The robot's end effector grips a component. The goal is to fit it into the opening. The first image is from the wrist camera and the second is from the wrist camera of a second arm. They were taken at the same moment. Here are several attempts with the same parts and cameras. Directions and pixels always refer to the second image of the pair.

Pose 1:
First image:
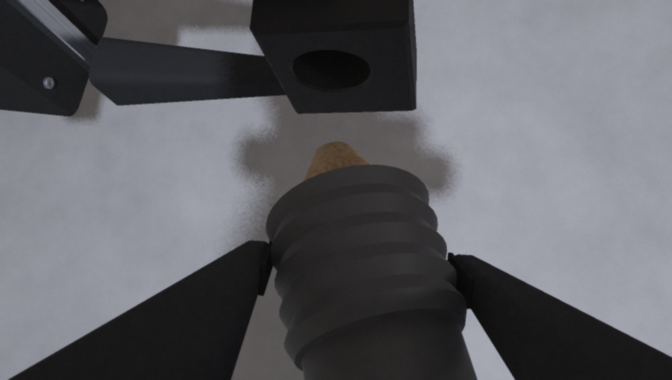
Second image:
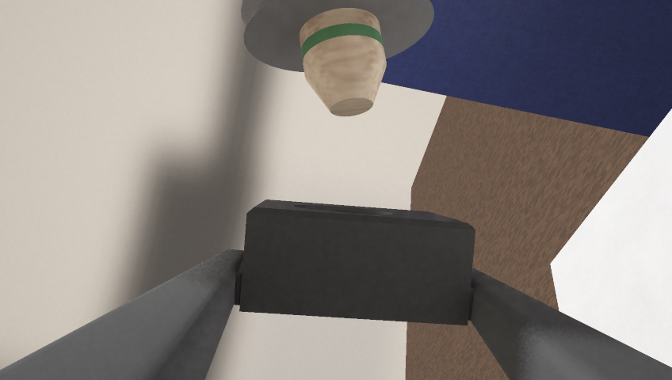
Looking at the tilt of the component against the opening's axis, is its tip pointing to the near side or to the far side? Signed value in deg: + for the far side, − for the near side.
-16.6
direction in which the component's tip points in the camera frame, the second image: [0.14, 0.95, -0.26]

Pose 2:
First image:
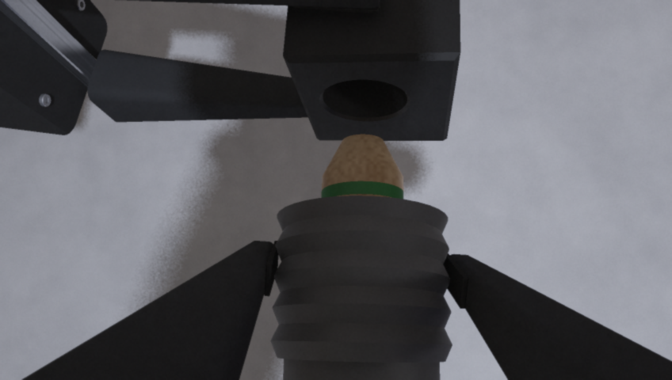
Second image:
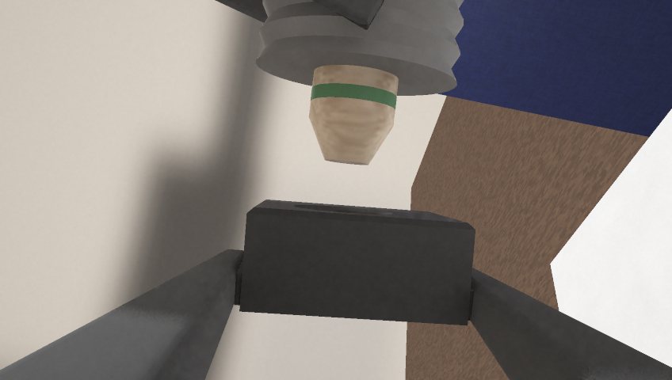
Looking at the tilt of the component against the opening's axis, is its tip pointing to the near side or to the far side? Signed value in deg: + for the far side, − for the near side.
-2.0
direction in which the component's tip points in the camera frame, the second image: [-0.11, 0.99, -0.01]

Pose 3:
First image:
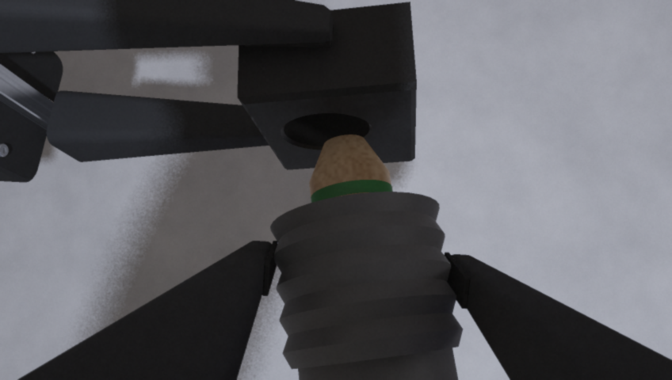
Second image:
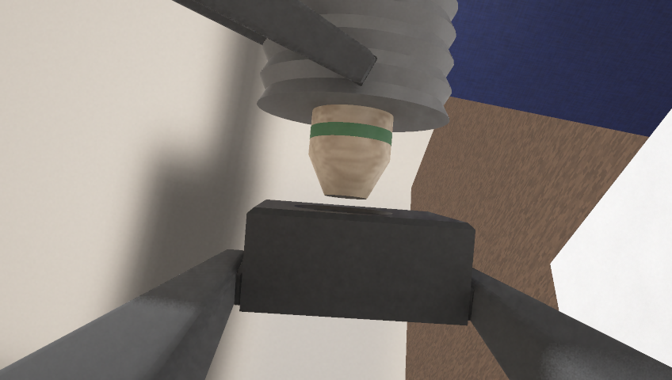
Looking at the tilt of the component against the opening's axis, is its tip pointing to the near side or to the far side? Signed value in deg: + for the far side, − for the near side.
-5.7
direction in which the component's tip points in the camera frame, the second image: [-0.09, 0.99, -0.08]
